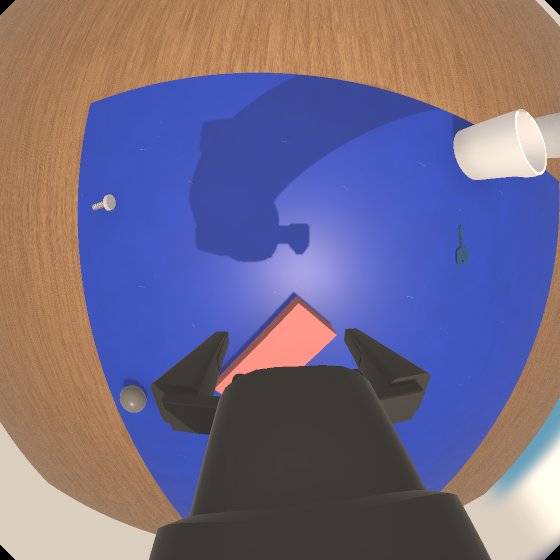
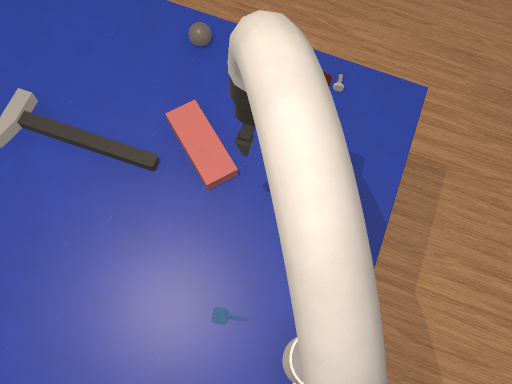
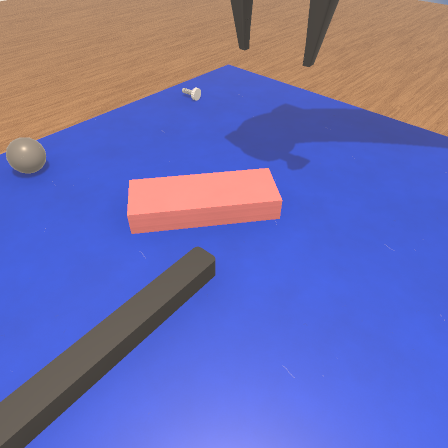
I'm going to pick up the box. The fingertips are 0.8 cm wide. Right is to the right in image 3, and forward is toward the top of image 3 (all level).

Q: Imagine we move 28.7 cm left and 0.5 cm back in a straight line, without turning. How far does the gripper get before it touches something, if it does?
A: All the way
